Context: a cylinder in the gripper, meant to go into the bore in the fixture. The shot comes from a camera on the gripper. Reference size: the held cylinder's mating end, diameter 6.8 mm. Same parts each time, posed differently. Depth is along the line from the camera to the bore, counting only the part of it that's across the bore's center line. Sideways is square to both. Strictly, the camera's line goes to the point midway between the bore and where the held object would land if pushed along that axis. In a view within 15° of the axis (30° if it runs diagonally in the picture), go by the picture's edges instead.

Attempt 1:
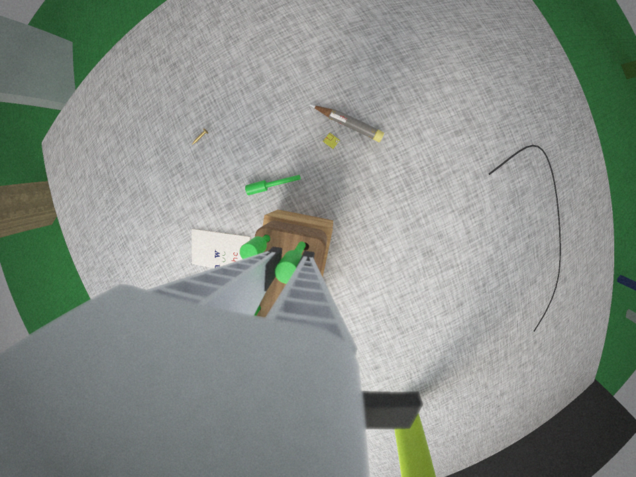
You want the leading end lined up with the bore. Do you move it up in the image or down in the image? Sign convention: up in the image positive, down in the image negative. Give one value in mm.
-3.8
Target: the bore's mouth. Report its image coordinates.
(305, 246)
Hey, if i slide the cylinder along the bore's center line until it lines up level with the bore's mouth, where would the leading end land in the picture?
(303, 242)

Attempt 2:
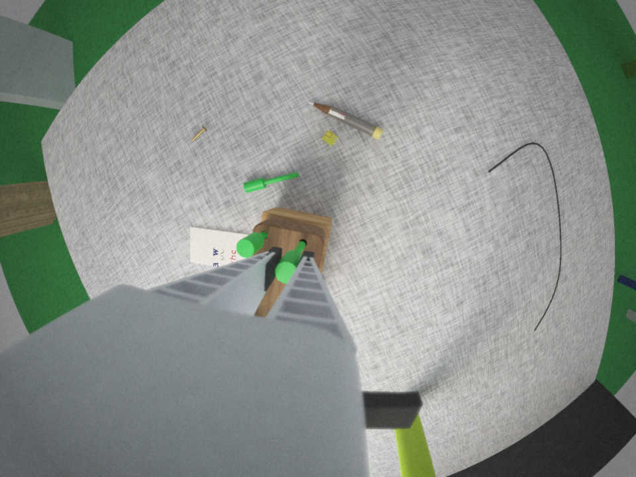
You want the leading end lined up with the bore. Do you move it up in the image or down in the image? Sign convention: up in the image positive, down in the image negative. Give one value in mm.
0.0
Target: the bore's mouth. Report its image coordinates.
(302, 243)
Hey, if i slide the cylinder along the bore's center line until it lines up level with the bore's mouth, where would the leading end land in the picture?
(302, 243)

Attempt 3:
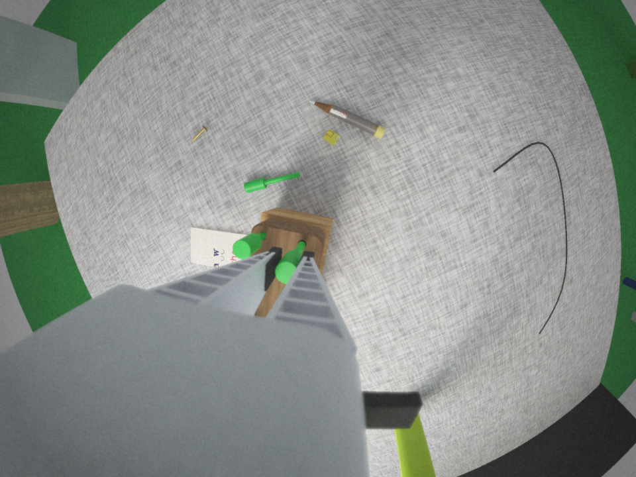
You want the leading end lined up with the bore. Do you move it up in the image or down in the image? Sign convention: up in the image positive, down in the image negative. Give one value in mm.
0.0
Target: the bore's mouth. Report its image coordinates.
(301, 244)
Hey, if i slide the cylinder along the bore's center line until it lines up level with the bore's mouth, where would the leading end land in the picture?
(302, 244)

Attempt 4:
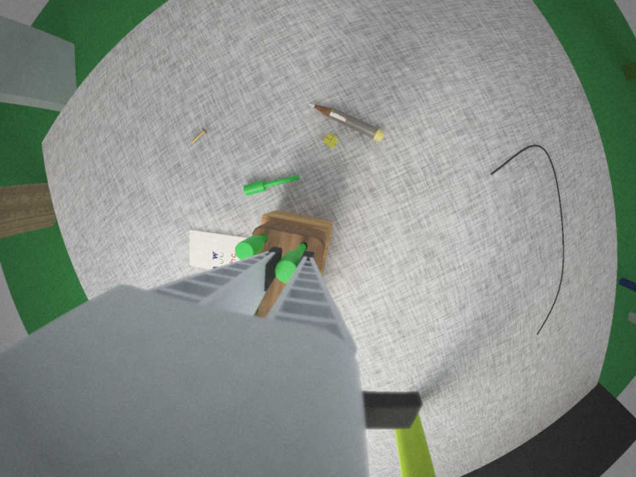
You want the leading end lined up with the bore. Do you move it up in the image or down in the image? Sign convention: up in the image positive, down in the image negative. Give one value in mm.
0.0
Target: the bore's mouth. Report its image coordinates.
(303, 246)
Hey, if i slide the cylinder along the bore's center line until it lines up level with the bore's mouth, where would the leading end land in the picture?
(302, 246)

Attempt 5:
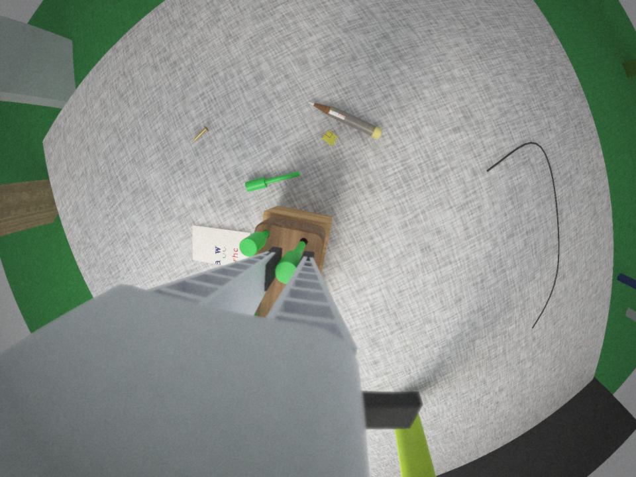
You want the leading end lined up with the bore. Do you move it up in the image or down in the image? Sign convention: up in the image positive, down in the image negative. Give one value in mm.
-0.5
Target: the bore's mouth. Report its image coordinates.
(303, 241)
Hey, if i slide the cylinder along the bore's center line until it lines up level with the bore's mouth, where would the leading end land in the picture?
(303, 241)

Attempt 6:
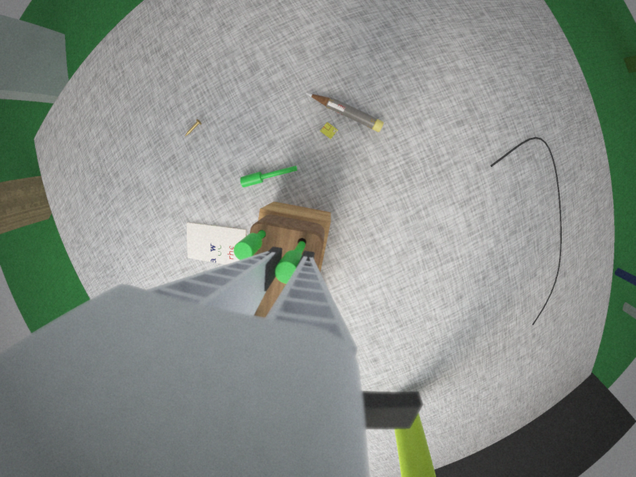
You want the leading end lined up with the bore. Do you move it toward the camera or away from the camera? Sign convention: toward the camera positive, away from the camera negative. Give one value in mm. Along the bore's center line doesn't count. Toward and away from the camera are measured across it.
1.8
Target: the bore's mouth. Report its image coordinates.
(301, 242)
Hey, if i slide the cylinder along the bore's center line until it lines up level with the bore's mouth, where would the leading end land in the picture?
(302, 244)
